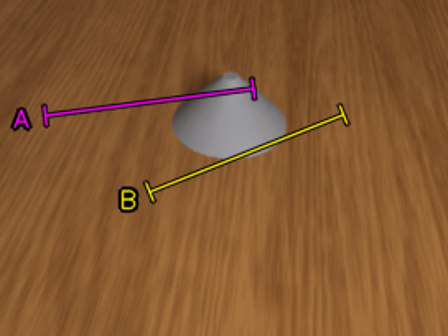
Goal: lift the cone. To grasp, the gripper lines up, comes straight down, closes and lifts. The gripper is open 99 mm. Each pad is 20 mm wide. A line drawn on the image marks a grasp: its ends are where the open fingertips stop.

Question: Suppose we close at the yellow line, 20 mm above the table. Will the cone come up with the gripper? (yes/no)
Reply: no
